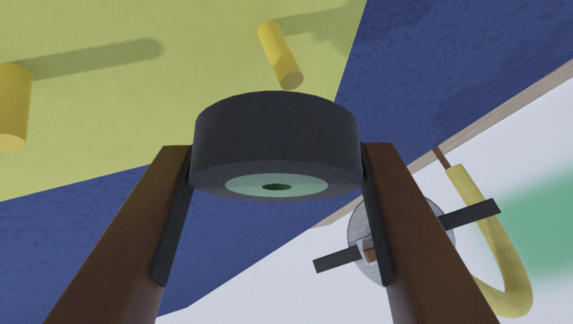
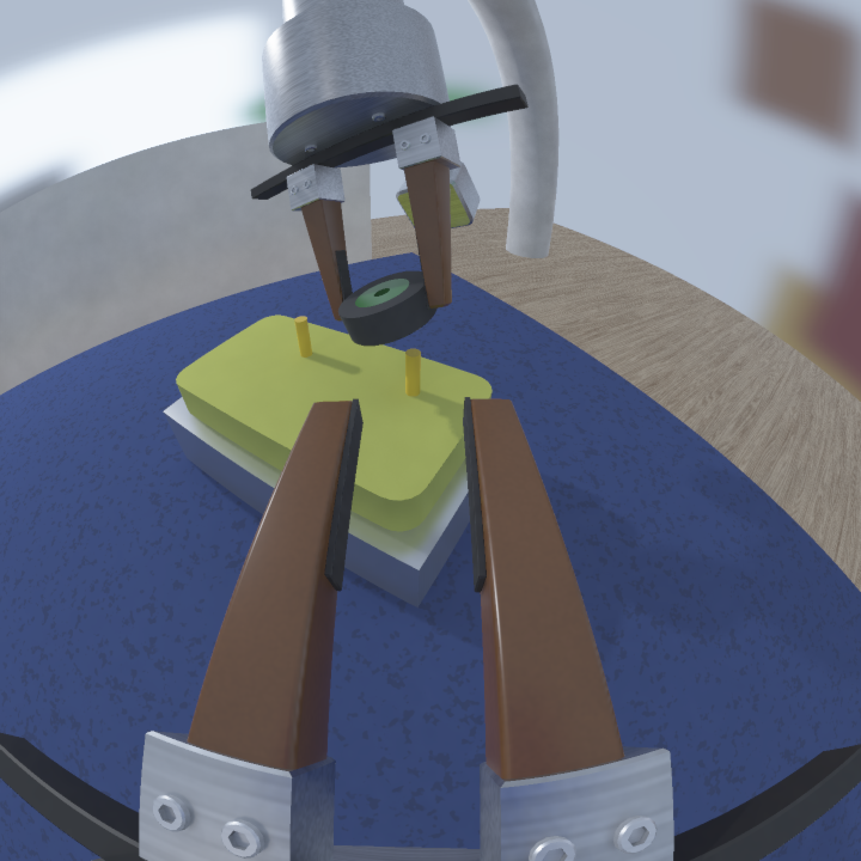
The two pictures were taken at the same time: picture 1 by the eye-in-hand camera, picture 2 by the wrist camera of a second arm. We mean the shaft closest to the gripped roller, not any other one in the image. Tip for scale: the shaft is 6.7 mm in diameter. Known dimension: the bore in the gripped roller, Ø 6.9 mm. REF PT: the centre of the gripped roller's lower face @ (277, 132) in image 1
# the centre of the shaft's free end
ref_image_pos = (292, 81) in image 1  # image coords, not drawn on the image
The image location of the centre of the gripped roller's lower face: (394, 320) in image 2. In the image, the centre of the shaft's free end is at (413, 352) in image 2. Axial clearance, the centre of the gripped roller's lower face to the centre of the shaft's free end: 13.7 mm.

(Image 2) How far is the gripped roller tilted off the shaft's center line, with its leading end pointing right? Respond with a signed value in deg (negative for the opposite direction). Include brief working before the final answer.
Leading end at (394, 320)
10 mm back along its center line: (385, 299)
If it were straight, that would be at (393, 298)
The difference has a component of 8.6 px left
At about 2.5 px/mm, that's 8.6 / 2.5 = 3.4 mm
Its back end leans asin(3.4 / 10) = 20° that way, so its leading end points right
Final answer: 20

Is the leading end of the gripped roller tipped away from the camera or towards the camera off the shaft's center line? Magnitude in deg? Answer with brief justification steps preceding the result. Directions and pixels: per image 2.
Leading end at (394, 320)
10 mm back along its center line: (385, 299)
If it were straight, that would be at (393, 298)
The difference has a component of 0.3 px away from the camera
At about 1.01 px/mm, that's 0.3 / 1.01 = 0.3 mm
Its back end leans asin(0.3 / 10) = 2° that way, so its leading end points towards the camera
Final answer: 2° towards

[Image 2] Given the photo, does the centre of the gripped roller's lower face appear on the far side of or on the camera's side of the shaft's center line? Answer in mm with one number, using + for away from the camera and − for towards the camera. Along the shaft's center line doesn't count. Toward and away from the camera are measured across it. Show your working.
Image 2: leading end at (394, 320), shaft at (413, 352)
Image 1: leading end at (277, 132), shaft at (292, 81)
Let g be the gap along the axis, d the offset away from image 2's camera, and s the offset to the right in image 2
s ≈ -8.0 mm
In image 2 it looks 13.3 mm out along the axis: 0.85 g + 0.53 d + 0.02 s = 13.3
In image 1 it looks 9.3 mm out along the axis: 0.77 g - 0.63 d - 0.11 s = 9.3
Solving: g = 13.7 mm, d = 3.4 mm
Final answer: 3.4

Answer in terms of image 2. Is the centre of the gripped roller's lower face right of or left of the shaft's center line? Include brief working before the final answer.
Leading end at (394, 320), shaft at (413, 352)
Gap along the axis ≈ 13.7 mm
Pushed straight on, it lands at (394, 348)
Its miss has a component of 18.6 px left
Scale that way ≈ 2.34 px/mm
Offset = 18.6 / 2.34 = 7.9 mm
Final answer: left
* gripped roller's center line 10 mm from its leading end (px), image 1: (277, 172)
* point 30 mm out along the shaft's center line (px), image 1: (337, 179)
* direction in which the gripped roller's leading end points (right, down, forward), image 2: [0.32, 0.70, 0.64]
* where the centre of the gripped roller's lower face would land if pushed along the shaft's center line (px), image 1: (261, 91)

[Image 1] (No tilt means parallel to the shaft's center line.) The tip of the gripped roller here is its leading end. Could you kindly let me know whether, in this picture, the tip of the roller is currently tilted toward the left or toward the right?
The tip is tilted toward the right.

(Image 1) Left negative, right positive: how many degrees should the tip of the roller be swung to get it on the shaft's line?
-20°
